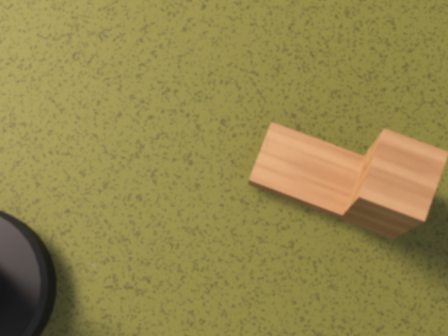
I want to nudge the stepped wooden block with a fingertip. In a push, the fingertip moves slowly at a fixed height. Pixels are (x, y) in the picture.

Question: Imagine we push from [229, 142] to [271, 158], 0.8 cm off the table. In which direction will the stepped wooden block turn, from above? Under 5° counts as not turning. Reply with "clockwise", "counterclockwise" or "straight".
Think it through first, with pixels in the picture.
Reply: In the picture, it goes mostly right.
The center of mass is at [366, 183]. Projected to the push's height, it's at [361, 190].
The push's line passes through the center of mass.
Pushing right, through the center of mass, slides it with almost no turn.
Answer: straight
